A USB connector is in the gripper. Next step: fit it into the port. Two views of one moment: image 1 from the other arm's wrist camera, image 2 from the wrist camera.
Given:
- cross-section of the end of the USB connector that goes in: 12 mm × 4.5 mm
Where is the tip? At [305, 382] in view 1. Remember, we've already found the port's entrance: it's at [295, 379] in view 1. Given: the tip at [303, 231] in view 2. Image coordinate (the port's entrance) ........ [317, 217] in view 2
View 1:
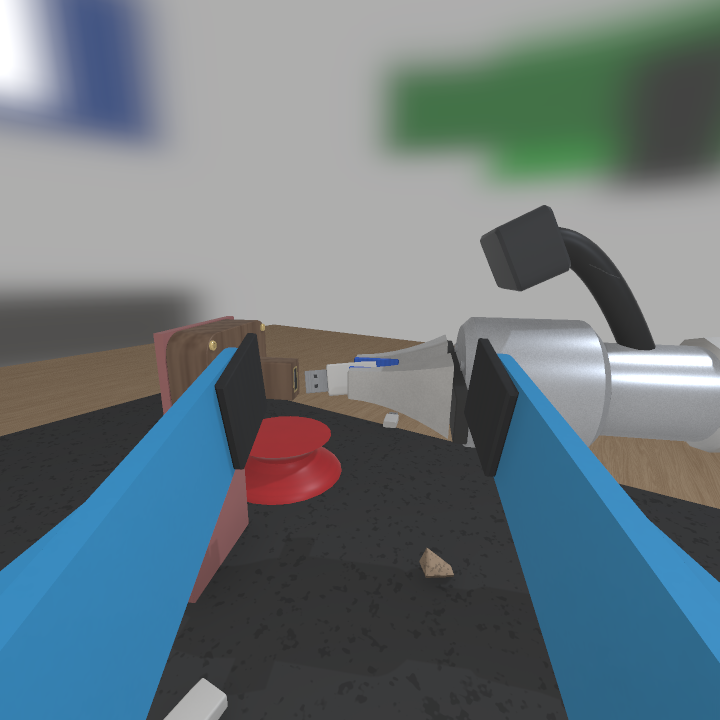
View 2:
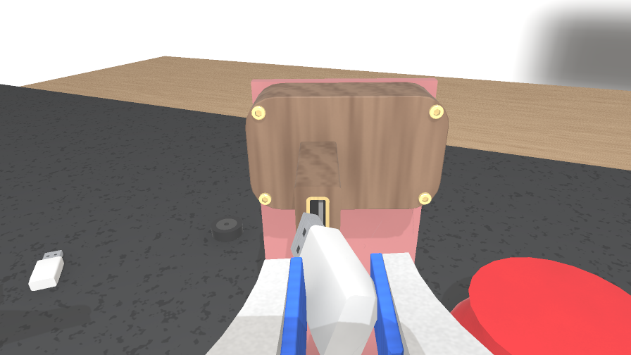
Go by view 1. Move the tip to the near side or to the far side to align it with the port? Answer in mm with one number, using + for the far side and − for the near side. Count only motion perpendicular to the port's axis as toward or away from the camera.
4
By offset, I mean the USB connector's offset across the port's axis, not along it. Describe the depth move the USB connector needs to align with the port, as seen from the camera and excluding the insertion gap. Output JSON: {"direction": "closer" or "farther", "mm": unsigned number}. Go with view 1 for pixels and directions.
{"direction": "farther", "mm": 4}
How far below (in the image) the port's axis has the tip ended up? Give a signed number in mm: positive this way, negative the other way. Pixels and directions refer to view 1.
1
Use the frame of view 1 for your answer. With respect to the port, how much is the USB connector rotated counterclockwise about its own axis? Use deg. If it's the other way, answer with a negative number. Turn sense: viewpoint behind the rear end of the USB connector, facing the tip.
-20.5
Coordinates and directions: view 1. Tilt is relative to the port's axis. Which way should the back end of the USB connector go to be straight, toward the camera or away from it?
Toward the camera, by 14.6°.
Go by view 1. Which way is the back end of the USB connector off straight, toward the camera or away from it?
Away from the camera, by 14.6°.
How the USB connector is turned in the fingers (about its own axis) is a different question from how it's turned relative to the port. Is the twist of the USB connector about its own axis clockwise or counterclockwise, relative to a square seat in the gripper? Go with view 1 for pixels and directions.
clockwise
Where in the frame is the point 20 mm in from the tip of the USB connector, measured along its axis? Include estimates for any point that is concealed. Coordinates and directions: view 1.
[341, 379]
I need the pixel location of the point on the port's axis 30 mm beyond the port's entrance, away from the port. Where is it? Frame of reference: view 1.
[348, 382]
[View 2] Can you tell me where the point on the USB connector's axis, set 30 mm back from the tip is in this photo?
[337, 300]
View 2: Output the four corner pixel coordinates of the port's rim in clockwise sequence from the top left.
[309, 200], [325, 200], [325, 234], [310, 234]
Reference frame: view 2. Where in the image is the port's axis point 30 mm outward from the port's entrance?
[317, 287]
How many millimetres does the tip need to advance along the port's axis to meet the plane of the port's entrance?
7 mm
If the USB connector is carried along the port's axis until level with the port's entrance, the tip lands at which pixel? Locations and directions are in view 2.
[304, 218]
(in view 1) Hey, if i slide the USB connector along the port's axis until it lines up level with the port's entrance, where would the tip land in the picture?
[293, 381]
